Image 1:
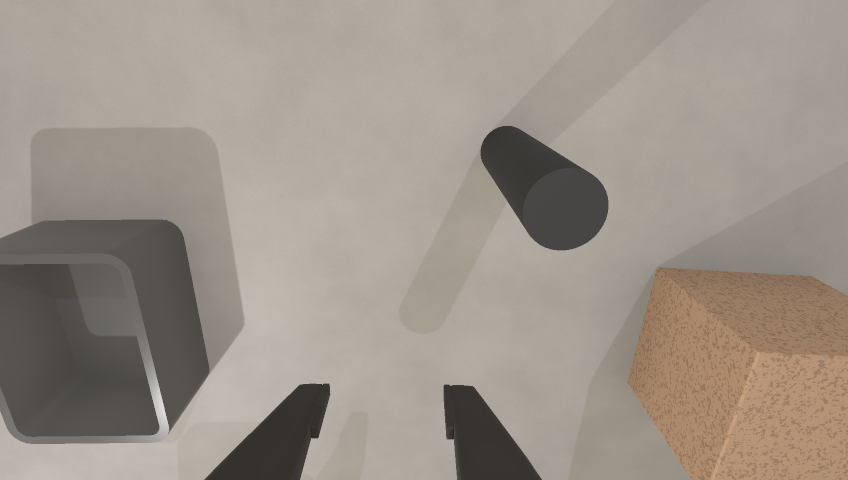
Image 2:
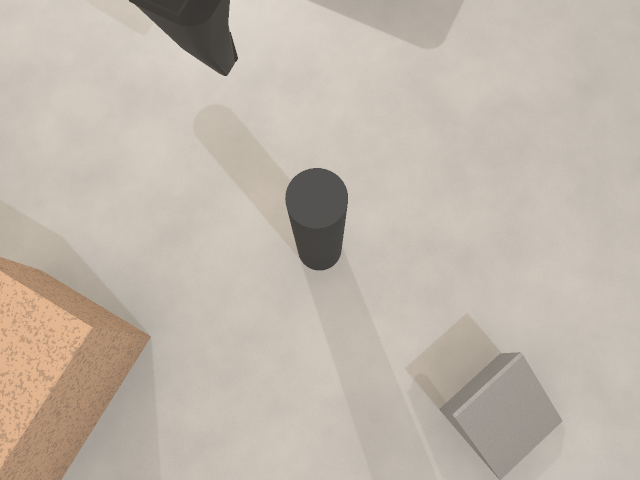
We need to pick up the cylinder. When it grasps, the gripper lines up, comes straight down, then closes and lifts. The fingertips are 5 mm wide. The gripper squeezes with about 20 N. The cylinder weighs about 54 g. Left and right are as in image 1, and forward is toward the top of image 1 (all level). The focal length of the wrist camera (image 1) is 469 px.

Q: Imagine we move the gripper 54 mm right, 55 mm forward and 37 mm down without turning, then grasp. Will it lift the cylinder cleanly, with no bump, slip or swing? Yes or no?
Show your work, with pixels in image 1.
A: Open fingertips: [489, 196] and [591, 198]
Their height above the table: 84 mm
Way in: clear.
The fingers overlap it by 24 mm from their tips.
Width at the pads: 26 mm
Once gripped, the pads press on it about 5° from head-on.
Weight: about 54 g
Center of mass: [527, 173], 2 mm horizontally from the middle of where it's gripped
The pads can hold that.
Answer: Yes

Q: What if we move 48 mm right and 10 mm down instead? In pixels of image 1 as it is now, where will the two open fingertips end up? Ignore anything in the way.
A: [472, 369] and [578, 370]

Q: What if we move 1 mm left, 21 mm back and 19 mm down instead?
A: [340, 403] and [437, 404]

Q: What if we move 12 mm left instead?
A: [293, 388] and [406, 389]
